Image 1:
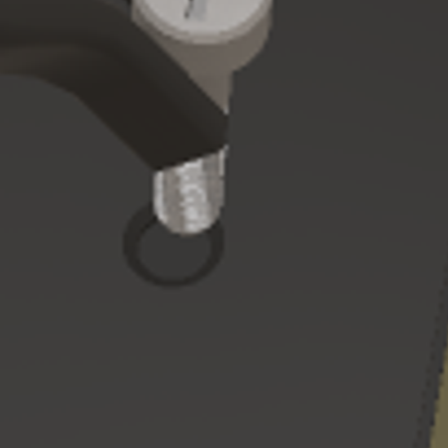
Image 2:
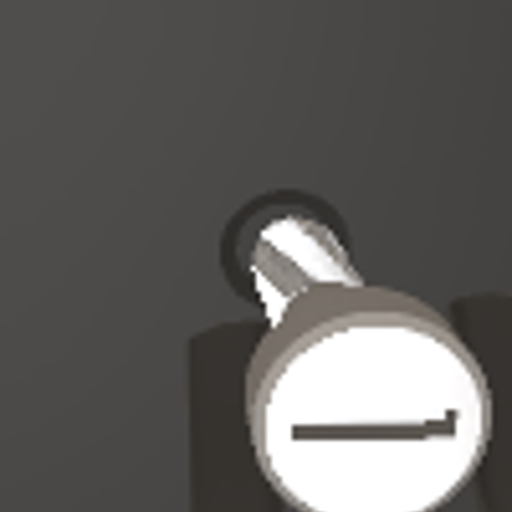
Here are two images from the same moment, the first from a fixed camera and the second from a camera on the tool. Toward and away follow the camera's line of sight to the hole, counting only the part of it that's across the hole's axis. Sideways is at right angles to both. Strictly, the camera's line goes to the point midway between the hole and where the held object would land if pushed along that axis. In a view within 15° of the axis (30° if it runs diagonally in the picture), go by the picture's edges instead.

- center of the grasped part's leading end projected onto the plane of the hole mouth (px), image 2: [283, 231]
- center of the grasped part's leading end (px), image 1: [187, 207]
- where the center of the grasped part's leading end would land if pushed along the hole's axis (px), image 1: [190, 242]
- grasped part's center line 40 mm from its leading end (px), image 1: [199, 29]
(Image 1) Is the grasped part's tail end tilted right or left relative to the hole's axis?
right
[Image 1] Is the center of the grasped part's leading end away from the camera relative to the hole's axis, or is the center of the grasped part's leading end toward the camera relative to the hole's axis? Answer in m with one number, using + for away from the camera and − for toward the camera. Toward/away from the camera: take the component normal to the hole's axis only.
-0.0003
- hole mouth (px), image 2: [285, 251]
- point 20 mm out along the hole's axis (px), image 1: [164, 162]
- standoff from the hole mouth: 0.0091 m
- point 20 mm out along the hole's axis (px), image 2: [315, 318]
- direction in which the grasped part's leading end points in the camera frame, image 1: [-0.09, 0.51, 0.86]
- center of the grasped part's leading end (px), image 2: [296, 258]
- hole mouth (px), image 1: [173, 242]
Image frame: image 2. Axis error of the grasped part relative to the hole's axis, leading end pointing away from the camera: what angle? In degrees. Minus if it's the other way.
+5
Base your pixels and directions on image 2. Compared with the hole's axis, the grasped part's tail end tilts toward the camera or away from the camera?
toward
